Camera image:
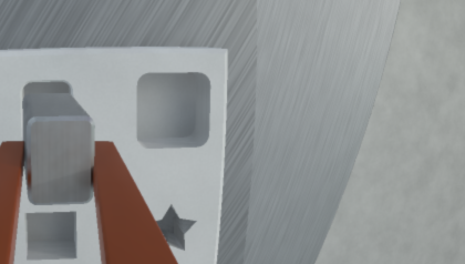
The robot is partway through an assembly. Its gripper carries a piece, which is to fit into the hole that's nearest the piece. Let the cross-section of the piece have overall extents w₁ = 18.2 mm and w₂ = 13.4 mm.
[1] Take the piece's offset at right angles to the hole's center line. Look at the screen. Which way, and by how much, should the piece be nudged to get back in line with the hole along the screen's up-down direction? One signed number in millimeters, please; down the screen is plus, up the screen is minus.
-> +2 mm
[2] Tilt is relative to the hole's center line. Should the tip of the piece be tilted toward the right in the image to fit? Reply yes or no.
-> yes
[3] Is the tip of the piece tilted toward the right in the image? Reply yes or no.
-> no
